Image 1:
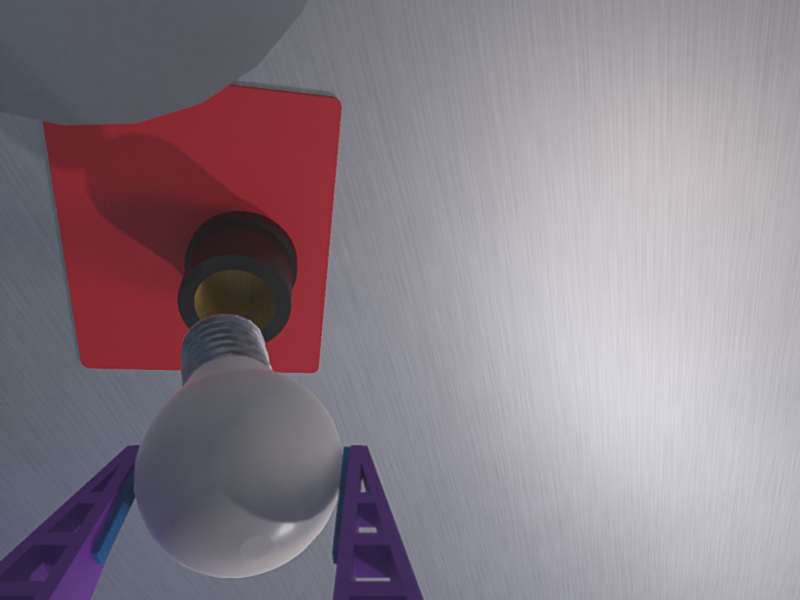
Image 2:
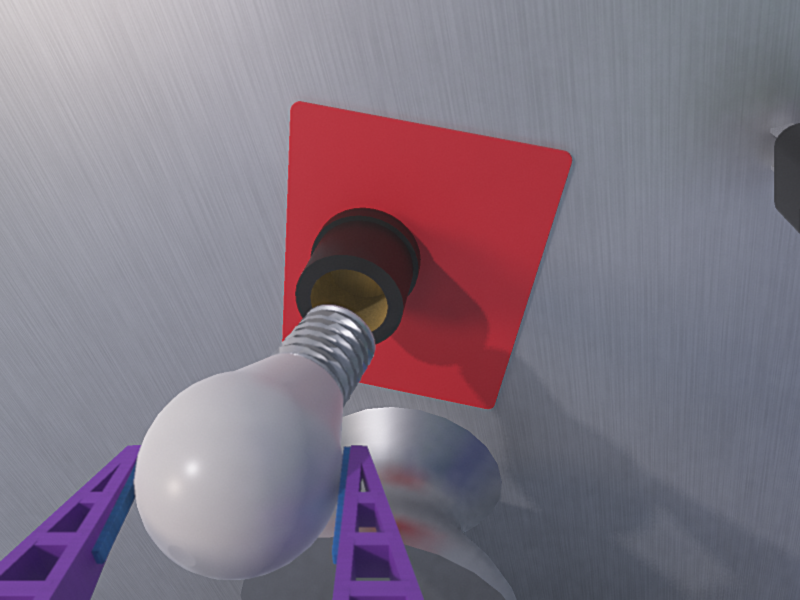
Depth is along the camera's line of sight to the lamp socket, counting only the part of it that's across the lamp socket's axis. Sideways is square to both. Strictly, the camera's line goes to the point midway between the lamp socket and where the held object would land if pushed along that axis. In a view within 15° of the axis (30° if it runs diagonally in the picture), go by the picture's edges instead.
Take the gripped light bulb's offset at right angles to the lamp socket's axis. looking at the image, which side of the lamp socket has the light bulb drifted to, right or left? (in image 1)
left

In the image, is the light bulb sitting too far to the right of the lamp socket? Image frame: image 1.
No

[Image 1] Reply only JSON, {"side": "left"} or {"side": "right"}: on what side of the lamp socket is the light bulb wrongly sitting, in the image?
{"side": "left"}

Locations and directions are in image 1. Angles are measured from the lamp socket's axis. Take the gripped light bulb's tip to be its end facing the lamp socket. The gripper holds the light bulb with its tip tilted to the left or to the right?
The tip is tilted to the left.

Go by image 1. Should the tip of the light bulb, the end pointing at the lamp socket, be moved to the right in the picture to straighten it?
Yes

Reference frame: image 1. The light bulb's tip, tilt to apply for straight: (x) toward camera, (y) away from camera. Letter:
x

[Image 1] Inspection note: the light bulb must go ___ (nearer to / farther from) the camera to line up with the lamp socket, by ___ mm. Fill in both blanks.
Nearer to, 2.7 mm

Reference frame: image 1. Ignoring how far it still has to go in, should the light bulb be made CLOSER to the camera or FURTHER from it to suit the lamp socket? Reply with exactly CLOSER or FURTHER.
CLOSER
